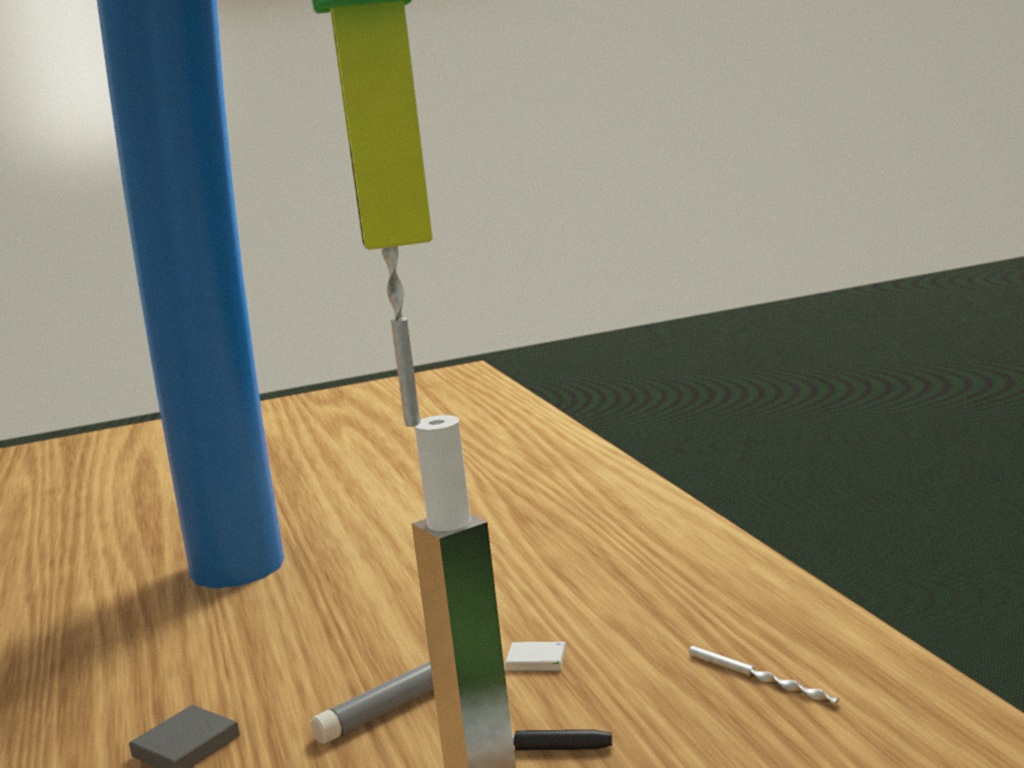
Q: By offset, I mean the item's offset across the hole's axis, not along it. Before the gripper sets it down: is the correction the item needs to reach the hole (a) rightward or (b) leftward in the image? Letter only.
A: a

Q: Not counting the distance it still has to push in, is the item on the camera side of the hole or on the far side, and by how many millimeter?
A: On the camera side, 4.0 mm.

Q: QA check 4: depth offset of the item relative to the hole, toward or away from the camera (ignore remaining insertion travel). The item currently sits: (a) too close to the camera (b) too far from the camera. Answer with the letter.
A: a
